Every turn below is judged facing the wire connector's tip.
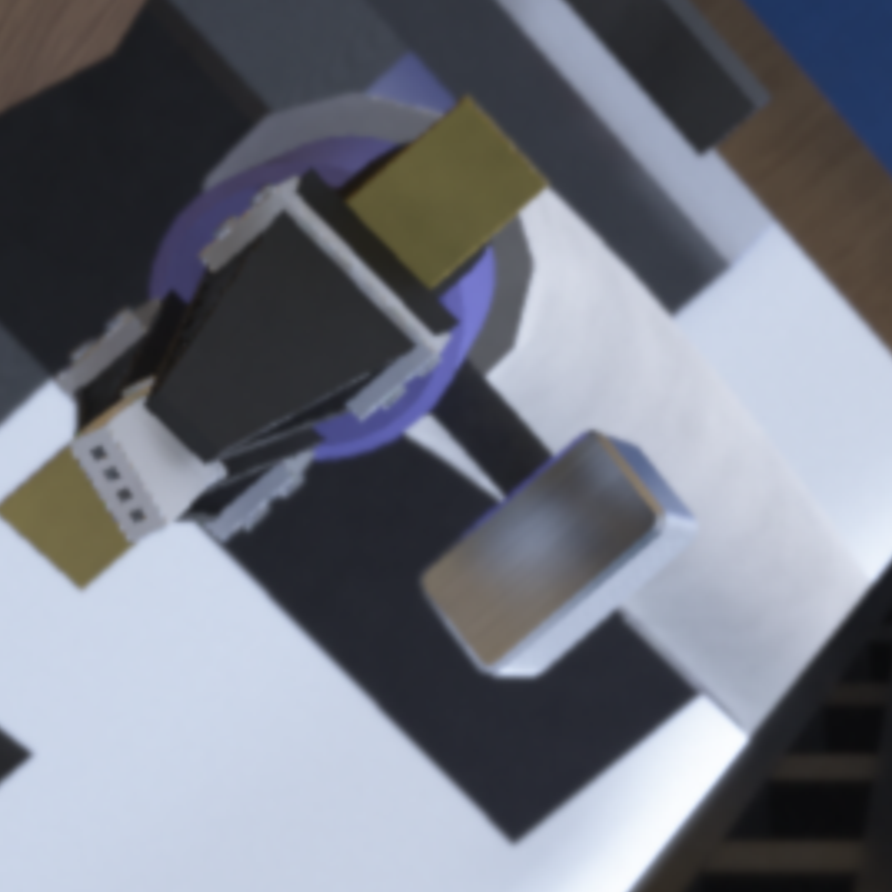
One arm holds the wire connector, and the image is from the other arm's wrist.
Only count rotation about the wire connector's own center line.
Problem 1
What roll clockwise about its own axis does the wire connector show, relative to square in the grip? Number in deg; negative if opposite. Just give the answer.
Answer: 15
